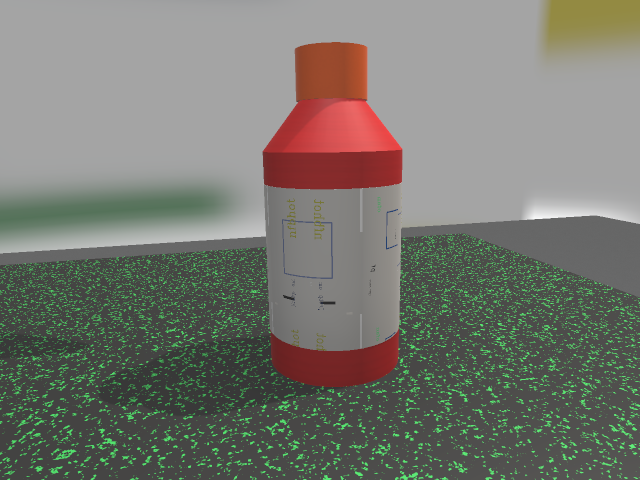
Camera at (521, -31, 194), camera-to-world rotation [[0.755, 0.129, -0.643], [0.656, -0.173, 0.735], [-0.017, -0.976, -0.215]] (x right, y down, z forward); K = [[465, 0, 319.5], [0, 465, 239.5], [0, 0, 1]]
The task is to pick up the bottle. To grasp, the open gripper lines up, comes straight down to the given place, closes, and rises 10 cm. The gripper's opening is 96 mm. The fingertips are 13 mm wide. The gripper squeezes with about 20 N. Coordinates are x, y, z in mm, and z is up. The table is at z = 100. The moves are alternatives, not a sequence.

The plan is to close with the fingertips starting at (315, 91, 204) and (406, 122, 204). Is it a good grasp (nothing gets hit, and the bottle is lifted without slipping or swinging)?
No

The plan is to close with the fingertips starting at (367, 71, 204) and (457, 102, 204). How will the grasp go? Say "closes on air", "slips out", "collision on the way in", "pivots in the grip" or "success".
closes on air

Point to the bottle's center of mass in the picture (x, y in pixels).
(333, 237)
